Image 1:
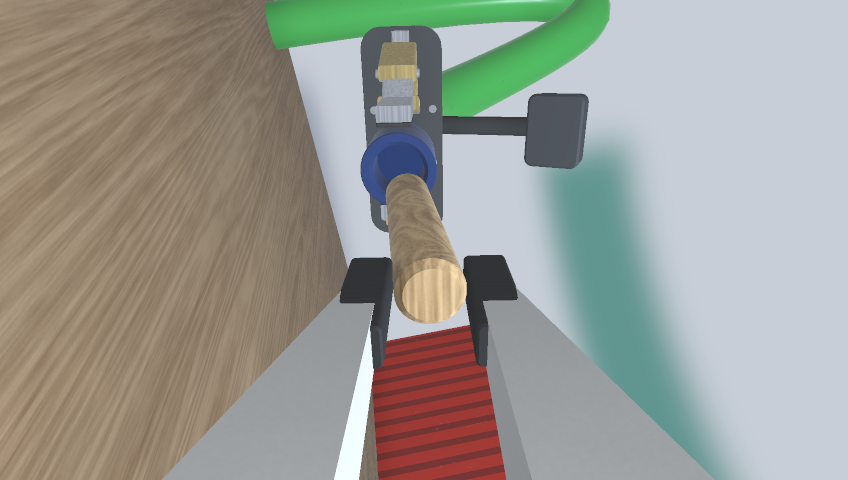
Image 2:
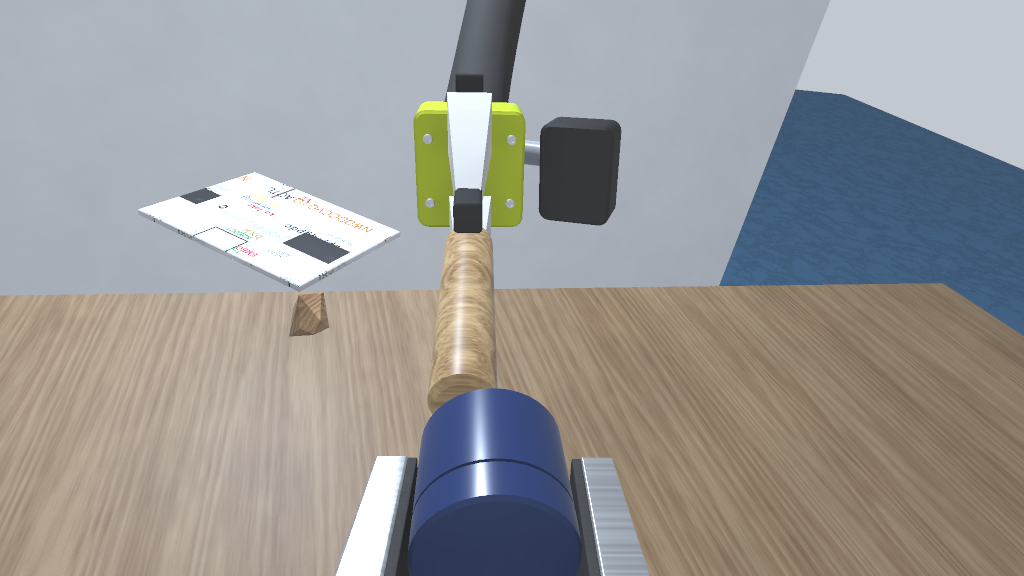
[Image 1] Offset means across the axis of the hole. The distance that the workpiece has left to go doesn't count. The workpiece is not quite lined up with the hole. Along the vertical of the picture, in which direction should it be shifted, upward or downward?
Upward
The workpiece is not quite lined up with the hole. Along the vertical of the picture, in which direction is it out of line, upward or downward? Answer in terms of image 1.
Downward
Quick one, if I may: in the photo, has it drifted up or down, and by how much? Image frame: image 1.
Down, 6.8 mm
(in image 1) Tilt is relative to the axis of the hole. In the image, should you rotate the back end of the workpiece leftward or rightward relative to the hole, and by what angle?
Leftward, 6°
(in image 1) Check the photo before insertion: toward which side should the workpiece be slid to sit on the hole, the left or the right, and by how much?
The left, 3.8 mm
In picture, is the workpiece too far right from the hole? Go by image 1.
Yes
